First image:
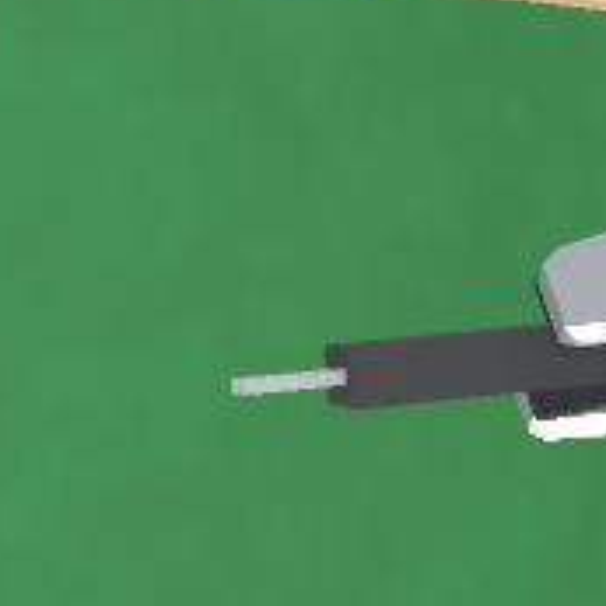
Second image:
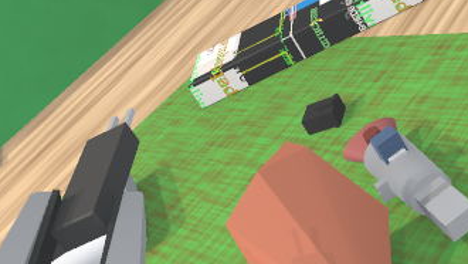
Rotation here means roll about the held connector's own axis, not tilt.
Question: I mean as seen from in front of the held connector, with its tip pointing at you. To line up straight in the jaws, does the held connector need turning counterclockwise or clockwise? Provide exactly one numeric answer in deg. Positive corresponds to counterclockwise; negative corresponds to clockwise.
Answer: 30
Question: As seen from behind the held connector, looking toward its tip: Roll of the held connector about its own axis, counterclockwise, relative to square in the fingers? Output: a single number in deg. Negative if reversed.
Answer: 30
